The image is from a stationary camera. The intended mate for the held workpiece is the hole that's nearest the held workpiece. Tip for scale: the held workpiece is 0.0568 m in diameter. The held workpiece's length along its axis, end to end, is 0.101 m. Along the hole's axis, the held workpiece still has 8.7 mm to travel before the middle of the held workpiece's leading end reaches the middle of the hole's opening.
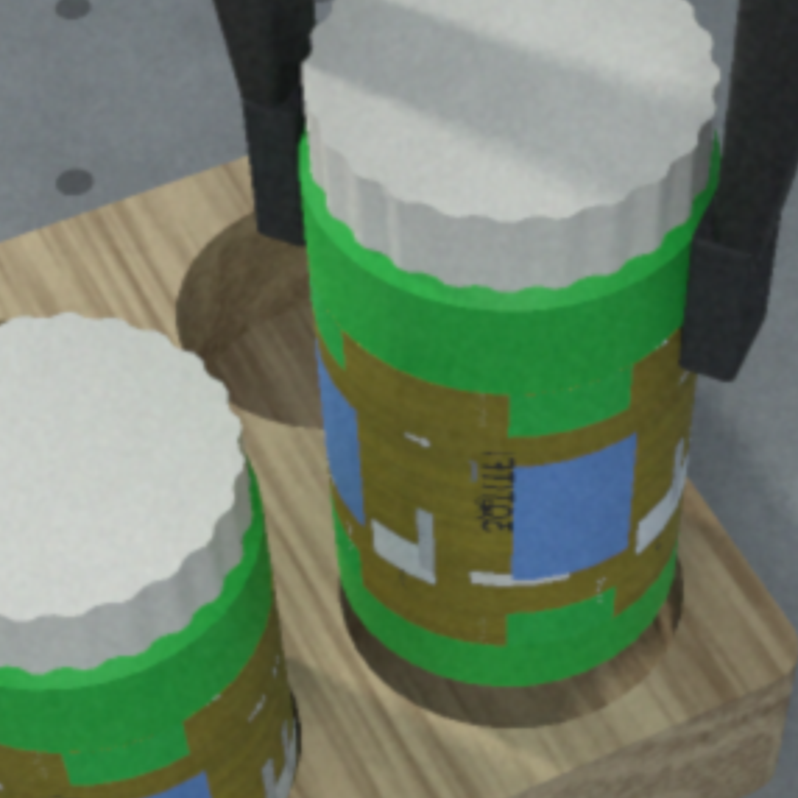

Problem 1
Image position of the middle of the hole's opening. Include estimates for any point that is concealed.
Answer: [511, 584]

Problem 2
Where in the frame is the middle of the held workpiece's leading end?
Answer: [506, 553]

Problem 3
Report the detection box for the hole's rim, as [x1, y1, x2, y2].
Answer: [339, 451, 682, 728]

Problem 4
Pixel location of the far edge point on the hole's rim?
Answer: [512, 451]

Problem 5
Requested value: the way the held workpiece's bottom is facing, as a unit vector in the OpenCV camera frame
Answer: [0.00, 0.51, 0.86]

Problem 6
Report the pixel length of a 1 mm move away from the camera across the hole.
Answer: 4.7

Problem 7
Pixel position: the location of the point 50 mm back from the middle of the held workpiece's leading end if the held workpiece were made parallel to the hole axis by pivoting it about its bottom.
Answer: [507, 346]

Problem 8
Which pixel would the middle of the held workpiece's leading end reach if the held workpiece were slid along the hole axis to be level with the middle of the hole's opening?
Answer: [506, 584]

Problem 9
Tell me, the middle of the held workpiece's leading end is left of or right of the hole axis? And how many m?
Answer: Left, 0.001 m

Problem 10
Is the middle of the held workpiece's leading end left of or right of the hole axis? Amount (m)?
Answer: Left, 0.001 m
